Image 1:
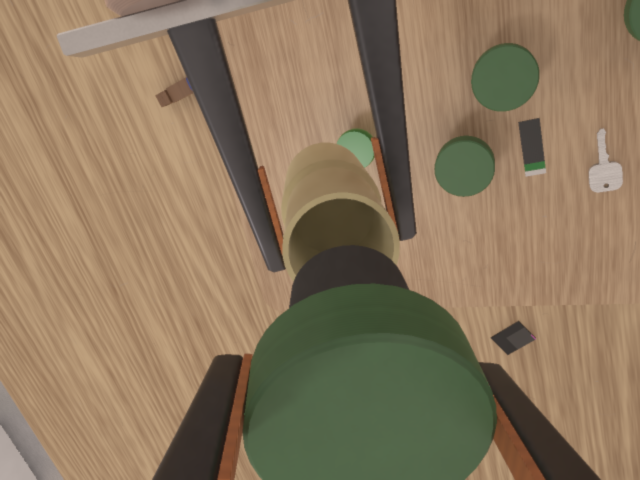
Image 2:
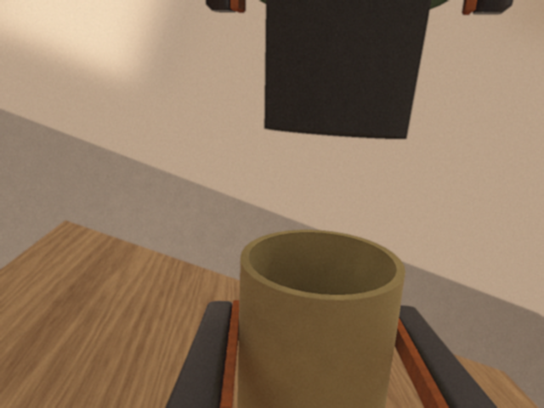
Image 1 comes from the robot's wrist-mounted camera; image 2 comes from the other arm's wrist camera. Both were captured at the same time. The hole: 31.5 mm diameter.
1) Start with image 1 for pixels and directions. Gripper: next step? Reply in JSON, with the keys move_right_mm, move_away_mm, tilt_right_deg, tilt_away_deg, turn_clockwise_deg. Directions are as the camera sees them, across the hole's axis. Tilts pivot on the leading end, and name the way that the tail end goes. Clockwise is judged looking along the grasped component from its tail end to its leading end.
{"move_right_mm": 0.9, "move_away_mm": -3.0, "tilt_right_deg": 2, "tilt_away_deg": -10, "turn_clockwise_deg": 0}
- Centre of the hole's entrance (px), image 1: [341, 250]
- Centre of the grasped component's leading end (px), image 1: [348, 296]
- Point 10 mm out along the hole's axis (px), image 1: [344, 261]
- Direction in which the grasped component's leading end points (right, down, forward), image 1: [-0.04, -0.46, 0.89]
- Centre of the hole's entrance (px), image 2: [321, 258]
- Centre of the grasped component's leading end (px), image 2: [333, 134]
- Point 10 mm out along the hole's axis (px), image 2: [325, 214]
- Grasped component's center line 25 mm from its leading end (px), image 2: [345, 5]
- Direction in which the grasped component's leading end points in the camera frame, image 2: [-0.08, 0.99, 0.14]
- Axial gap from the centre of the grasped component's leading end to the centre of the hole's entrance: 26.4 mm
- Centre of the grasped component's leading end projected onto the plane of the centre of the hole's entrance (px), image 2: [323, 252]
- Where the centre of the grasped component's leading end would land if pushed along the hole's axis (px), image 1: [340, 260]

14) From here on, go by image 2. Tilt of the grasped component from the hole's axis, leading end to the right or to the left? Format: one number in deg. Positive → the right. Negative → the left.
-0.6
